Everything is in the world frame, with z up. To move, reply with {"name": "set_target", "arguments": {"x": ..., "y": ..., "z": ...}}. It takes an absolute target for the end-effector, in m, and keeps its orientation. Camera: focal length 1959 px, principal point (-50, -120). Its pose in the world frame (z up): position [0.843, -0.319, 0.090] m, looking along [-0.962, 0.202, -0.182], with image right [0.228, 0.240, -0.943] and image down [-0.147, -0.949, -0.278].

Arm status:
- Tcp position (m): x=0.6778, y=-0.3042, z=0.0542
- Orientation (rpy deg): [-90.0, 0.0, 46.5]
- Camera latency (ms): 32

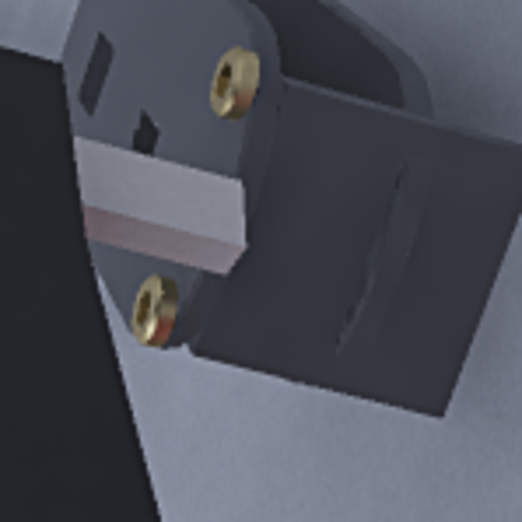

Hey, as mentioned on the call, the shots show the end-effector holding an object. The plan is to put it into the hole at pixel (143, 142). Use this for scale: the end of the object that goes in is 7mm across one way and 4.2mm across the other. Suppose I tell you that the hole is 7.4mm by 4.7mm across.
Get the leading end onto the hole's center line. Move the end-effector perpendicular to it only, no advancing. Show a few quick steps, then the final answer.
Now at x=0.6778, y=-0.3042, z=0.0542
Move by x=-0.0302, y=0.0082, z=0.0000
x: 0.6778 - 0.0302 = 0.6476
y: -0.3042 + 0.0082 = -0.2960
z: 0.0542 + 0.0000 = 0.0542
Answer: {"name": "set_target", "arguments": {"x": 0.6476, "y": -0.2960, "z": 0.0542}}
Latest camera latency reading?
32 ms
